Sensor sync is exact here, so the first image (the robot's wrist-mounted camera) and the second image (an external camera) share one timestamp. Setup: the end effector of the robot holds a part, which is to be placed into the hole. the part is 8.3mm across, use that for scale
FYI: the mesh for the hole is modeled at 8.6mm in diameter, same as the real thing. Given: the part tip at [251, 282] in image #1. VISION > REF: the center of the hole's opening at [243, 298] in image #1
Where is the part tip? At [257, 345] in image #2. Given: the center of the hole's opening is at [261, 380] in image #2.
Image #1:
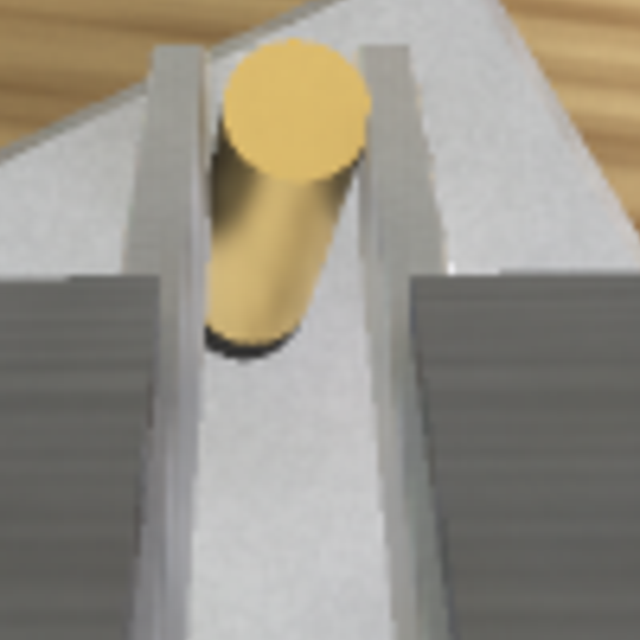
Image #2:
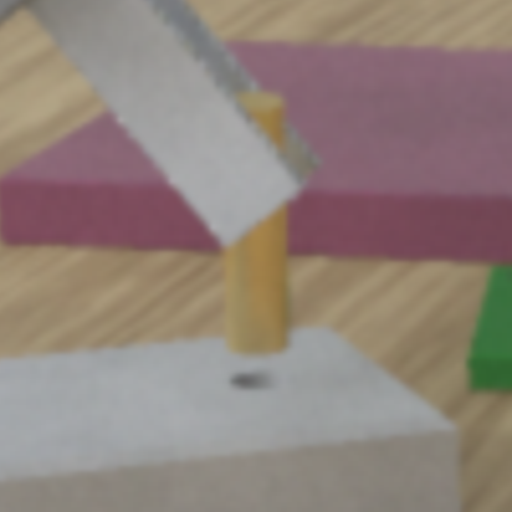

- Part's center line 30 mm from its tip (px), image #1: [291, 130]
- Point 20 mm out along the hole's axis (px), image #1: [237, 213]
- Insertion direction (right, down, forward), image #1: [0.04, 0.44, 0.90]
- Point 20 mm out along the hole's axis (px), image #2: [257, 232]
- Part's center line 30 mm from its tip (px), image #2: [252, 127]
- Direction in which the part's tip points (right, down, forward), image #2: [-0.03, 0.94, 0.33]
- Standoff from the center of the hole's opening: 5 mm
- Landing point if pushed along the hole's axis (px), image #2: [258, 381]
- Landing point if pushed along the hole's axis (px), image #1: [252, 302]
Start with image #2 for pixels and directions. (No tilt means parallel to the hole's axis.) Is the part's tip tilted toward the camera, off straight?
No.
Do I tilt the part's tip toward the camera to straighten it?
Yes.
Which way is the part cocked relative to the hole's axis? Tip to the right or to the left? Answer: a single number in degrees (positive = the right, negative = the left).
0
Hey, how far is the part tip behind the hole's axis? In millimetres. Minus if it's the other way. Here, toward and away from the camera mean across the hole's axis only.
-1
